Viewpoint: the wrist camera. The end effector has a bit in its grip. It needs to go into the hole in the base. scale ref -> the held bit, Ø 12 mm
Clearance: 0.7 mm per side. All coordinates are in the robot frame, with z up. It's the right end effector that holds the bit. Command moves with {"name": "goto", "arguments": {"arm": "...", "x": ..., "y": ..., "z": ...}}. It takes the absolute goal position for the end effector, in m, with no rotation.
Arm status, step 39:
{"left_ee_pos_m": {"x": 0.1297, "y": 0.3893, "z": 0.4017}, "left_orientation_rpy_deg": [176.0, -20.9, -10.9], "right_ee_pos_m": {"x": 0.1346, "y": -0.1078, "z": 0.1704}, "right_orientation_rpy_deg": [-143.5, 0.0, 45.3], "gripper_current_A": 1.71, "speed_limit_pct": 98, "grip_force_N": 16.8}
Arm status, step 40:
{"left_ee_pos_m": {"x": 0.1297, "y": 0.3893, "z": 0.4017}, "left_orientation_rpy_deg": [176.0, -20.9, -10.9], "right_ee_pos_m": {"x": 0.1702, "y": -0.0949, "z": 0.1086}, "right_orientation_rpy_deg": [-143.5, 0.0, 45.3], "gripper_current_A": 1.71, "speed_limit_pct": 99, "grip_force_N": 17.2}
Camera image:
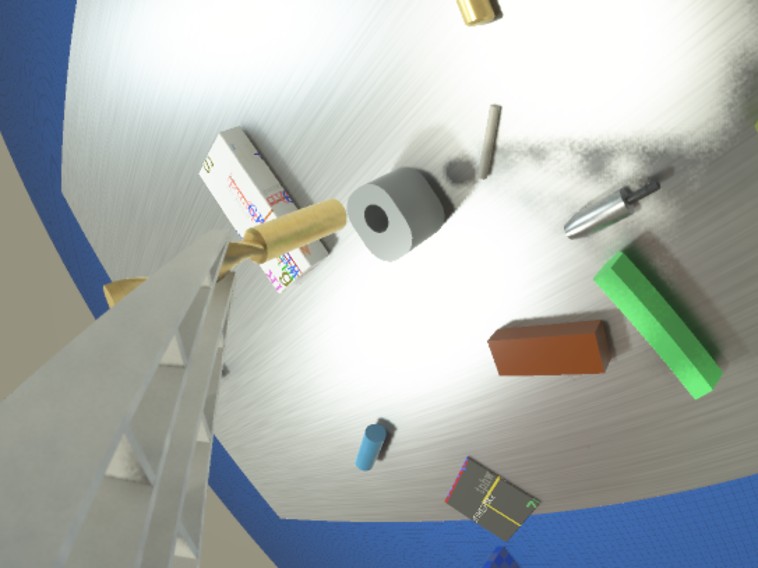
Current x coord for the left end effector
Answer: 0.1297
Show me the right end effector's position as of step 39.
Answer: {"x": 0.1346, "y": -0.1078, "z": 0.1704}
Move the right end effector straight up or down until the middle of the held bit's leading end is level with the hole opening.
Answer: {"name": "goto", "arguments": {"arm": "right", "x": 0.1702, "y": -0.0949, "z": 0.0760}}
